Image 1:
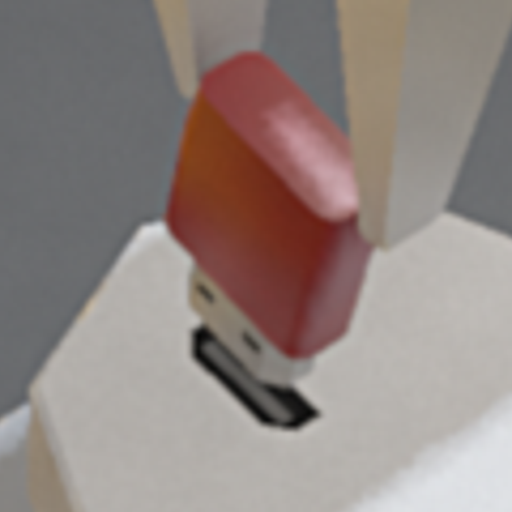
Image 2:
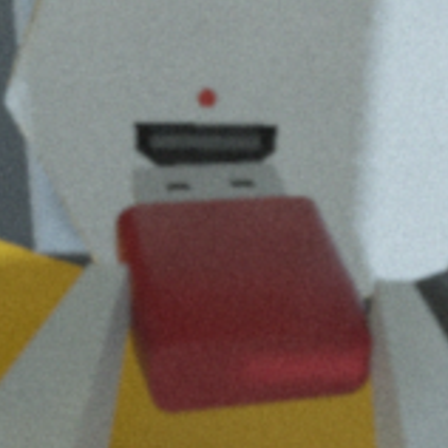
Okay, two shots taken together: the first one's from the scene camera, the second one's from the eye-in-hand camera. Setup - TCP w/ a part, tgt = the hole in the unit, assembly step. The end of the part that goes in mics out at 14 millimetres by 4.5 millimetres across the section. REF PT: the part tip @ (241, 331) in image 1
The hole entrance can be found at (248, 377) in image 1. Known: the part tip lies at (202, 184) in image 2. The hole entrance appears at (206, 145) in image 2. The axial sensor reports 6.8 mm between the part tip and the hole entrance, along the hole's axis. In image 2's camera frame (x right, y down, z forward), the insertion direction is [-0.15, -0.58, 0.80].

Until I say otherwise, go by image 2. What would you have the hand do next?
Swing the part's tail end 7° to the left, pivoting on its tip. Shift the part 0.7 mm to the right and 0.8 mm toward the viewer. Then guide it straight in.
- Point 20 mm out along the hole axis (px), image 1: (263, 236)
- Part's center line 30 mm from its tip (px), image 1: (291, 134)
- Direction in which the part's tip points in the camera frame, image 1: [0.01, 0.50, 0.87]
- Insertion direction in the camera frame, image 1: [0.07, 0.58, 0.81]
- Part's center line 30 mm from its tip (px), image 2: (264, 369)
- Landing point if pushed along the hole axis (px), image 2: (200, 152)
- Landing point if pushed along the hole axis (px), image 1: (236, 377)
